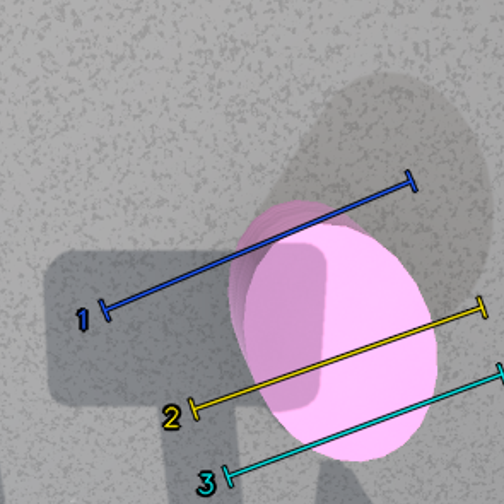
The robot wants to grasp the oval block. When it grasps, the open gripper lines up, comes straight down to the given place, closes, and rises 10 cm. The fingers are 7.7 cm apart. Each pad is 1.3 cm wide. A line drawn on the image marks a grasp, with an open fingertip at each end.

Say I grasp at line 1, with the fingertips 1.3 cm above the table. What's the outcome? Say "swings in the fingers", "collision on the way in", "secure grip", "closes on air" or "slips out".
slips out
